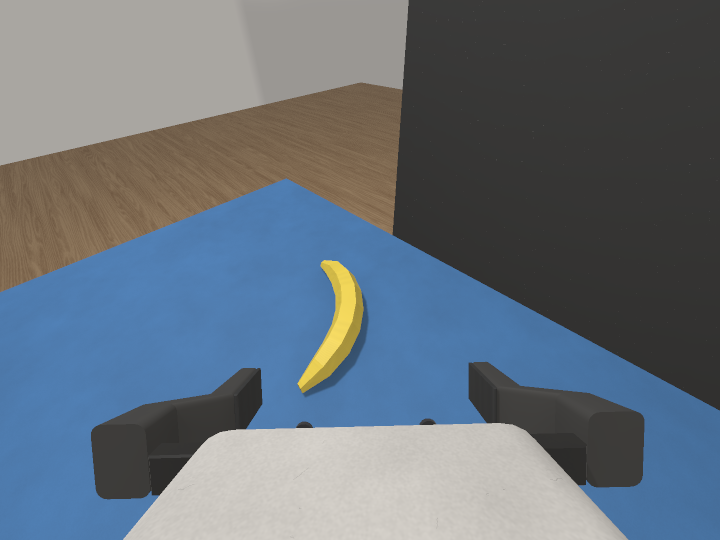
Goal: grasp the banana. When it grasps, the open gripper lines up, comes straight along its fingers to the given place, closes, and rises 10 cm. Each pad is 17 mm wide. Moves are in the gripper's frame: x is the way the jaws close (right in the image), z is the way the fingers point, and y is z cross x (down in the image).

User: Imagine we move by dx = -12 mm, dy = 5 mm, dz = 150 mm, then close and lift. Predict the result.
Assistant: It's held firmly, and lifts cleanly.

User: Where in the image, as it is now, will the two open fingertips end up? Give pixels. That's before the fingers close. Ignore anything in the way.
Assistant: [303, 319] and [398, 316]

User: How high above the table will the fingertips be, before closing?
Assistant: 15 mm
